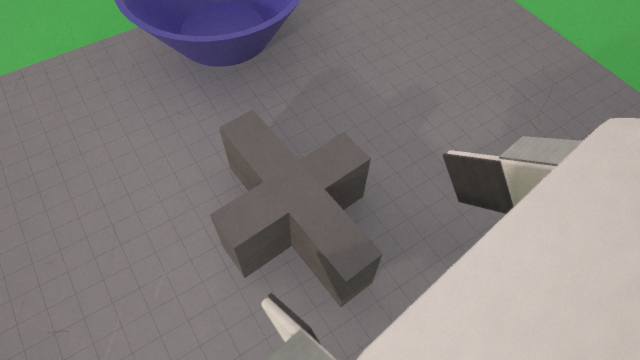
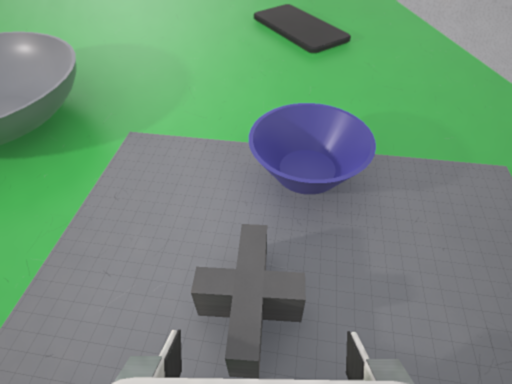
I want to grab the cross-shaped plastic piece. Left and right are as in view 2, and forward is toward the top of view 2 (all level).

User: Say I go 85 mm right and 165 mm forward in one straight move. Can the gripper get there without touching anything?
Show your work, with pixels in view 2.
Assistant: Path of the gripper's tip: (263, 351) to (366, 136)
Height above the table: 27 mm to 27 mm
After 30 mm, a finger hits the cross-shaped plastic piece at (213, 294).
Answer: No.
